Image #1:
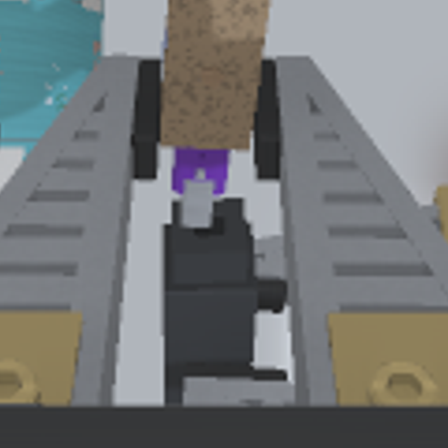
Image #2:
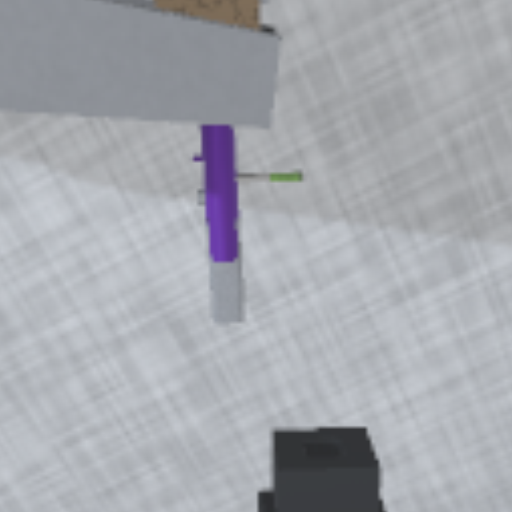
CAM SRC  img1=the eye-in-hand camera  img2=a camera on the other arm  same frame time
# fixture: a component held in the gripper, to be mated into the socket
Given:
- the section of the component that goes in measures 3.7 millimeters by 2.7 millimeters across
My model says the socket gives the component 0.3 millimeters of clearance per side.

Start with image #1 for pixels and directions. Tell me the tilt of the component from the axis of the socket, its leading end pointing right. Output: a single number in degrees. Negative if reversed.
-3
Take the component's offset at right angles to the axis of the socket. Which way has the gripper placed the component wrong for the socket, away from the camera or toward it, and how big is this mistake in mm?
Toward the camera, 8.1 mm.
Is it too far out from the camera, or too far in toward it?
Too far in toward the camera, 8.1 mm.
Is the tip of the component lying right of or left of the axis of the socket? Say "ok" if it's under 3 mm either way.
ok
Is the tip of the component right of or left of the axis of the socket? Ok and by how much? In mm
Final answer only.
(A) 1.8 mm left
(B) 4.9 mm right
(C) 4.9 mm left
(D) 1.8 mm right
A
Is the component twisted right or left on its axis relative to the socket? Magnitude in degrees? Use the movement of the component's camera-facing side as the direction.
Can't tell exactly from this view: probably between 14° left and 18° right. I'd look again from closer, or from another side.
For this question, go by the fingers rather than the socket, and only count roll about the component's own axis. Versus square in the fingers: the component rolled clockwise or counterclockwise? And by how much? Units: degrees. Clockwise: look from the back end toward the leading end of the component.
Hard to tell from this view: probably between 18° clockwise and 14° counterclockwise. A closer look or another angle would help.
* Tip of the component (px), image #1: (195, 218)
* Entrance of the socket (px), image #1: (209, 225)
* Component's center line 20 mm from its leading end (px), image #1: (206, 104)
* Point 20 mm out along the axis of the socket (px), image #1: (211, 122)
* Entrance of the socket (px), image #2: (323, 447)
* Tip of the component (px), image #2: (228, 317)
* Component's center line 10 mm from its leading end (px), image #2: (221, 199)
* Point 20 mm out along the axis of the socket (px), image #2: (322, 221)
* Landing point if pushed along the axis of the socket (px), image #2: (234, 442)
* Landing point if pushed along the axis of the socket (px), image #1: (194, 276)
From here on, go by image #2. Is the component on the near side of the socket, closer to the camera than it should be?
No
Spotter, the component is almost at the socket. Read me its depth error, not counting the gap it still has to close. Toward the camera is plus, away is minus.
-1.7 mm
